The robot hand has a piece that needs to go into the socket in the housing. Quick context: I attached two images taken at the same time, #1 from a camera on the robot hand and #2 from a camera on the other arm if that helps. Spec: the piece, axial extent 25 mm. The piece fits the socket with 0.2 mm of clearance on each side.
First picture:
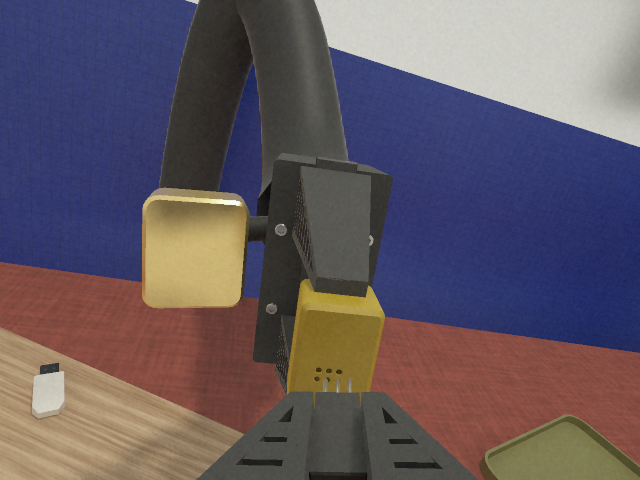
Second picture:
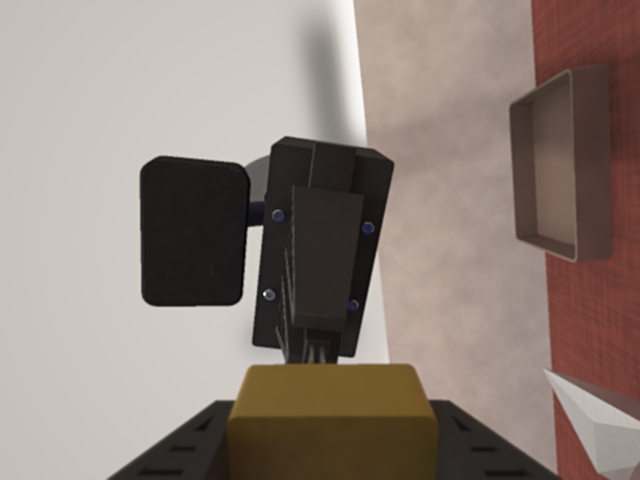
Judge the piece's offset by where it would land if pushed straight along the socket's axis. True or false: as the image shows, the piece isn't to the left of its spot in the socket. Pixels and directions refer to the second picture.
False
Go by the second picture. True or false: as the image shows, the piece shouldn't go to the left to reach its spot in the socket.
True
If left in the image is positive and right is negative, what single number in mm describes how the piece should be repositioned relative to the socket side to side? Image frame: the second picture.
-5 mm
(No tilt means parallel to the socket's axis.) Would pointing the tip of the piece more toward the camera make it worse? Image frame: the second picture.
No
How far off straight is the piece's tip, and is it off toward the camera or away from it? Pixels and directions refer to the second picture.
5.9°, away from the camera
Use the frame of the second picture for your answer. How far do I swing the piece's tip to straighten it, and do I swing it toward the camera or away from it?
5.9°, toward the camera
